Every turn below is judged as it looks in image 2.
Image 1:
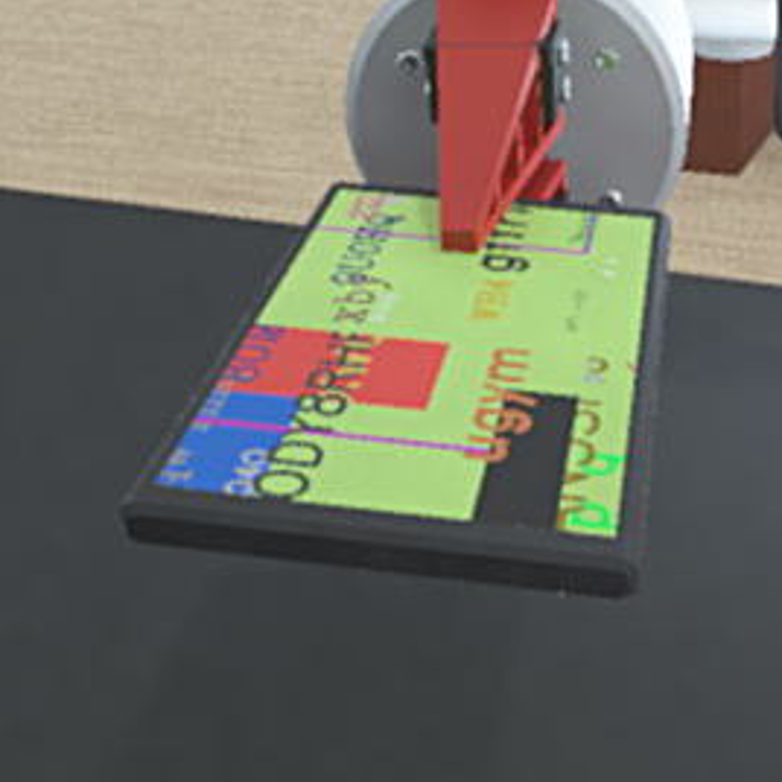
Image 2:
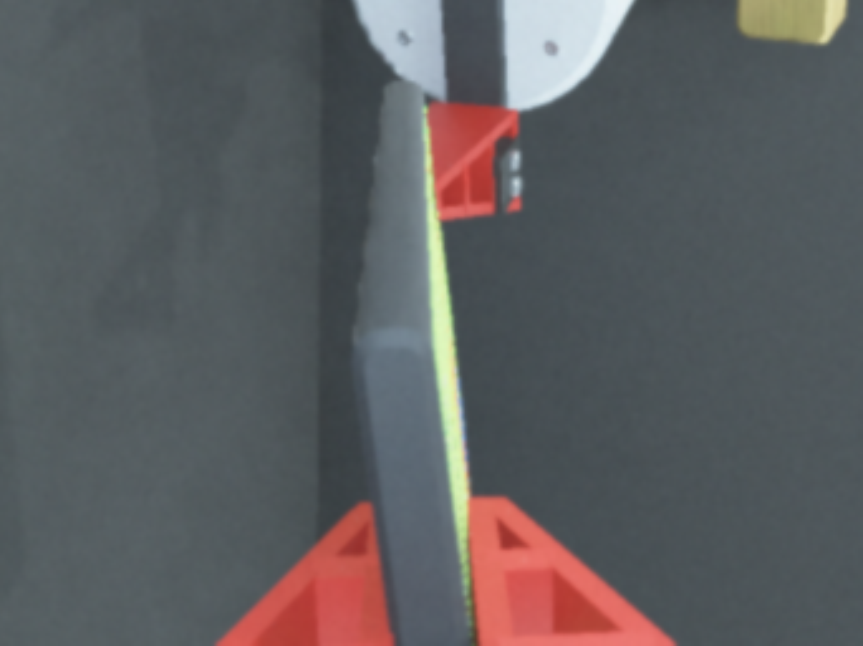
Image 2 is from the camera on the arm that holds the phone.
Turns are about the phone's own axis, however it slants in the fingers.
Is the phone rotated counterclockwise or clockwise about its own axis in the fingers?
counterclockwise
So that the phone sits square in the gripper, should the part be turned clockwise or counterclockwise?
clockwise
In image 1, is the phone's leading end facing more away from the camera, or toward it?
toward
